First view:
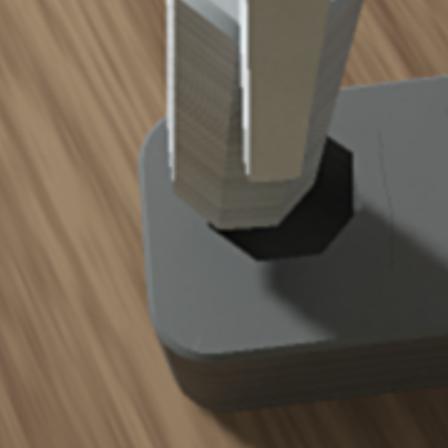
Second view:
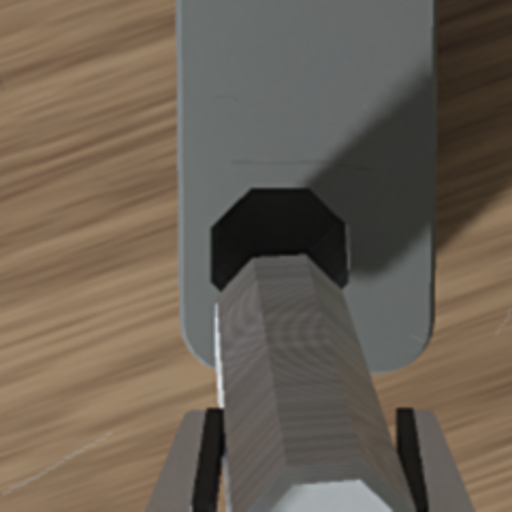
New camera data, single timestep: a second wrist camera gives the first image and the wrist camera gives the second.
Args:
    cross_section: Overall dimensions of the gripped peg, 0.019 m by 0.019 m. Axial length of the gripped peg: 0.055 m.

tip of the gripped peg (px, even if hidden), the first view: [240, 165]
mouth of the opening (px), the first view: [281, 189]
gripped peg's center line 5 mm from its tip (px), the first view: [242, 150]
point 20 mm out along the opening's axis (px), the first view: [272, 116]
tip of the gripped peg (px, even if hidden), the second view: [278, 317]
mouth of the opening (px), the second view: [279, 255]
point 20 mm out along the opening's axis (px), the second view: [275, 331]
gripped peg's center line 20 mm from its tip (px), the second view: [292, 387]
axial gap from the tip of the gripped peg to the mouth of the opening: 9 mm
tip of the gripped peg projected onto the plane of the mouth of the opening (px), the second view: [280, 286]
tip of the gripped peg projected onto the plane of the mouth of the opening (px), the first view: [245, 193]

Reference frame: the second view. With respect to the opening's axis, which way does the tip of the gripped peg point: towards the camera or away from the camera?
away

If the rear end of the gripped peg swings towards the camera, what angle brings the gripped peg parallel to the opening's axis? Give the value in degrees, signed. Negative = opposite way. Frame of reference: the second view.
-7

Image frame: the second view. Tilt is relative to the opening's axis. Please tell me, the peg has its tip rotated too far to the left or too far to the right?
Too far to the left.

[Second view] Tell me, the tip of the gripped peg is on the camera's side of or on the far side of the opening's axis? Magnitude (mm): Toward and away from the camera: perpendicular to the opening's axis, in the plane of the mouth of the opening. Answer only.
5 mm to the far side

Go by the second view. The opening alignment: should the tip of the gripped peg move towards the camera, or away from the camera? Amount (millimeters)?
5 mm towards
